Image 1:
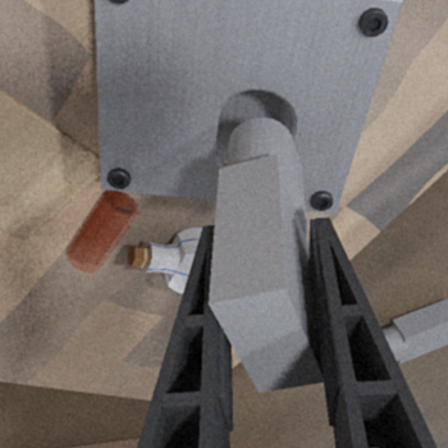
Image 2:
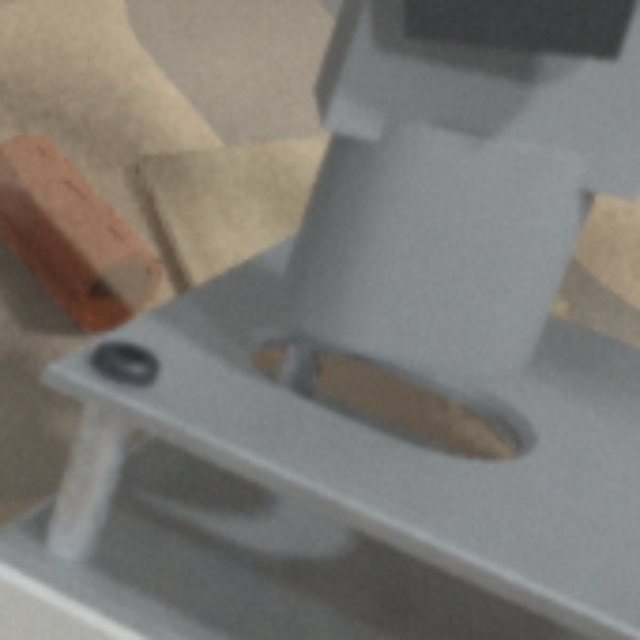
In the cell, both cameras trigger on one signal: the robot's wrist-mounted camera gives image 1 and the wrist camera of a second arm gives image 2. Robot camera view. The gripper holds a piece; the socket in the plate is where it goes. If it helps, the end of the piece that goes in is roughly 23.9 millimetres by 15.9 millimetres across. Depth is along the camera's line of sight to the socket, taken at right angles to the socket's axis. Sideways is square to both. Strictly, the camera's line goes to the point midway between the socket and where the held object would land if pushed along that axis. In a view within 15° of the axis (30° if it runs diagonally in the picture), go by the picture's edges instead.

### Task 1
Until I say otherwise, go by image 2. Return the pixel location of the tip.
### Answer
x=397, y=334

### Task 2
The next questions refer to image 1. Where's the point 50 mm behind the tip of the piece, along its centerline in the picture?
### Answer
x=270, y=319

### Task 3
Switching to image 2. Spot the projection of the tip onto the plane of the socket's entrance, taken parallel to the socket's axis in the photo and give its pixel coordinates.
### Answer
x=374, y=396

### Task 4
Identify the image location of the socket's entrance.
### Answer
x=386, y=389

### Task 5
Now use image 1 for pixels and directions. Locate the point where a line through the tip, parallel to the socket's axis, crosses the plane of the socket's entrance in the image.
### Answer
x=265, y=139

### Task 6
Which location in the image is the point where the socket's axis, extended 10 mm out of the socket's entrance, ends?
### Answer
x=253, y=160

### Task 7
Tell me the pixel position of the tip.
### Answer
x=265, y=154

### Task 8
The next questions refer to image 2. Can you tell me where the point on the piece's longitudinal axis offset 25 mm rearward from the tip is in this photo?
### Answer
x=486, y=92

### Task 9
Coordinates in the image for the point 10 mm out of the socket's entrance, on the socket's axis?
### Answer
x=420, y=299

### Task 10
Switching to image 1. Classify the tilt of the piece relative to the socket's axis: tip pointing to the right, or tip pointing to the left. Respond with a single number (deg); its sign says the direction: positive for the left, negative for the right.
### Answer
0

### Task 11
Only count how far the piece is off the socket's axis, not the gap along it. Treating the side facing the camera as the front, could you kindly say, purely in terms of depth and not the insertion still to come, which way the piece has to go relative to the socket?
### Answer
Toward the front

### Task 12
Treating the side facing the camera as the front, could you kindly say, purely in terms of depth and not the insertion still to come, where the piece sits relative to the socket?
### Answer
Behind it

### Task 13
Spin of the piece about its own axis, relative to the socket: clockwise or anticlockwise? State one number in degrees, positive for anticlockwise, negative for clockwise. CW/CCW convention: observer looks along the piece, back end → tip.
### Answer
26

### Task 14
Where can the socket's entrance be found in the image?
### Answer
x=253, y=137

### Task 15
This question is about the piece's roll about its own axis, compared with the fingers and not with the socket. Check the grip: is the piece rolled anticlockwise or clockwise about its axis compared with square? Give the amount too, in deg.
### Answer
Anticlockwise, 14°
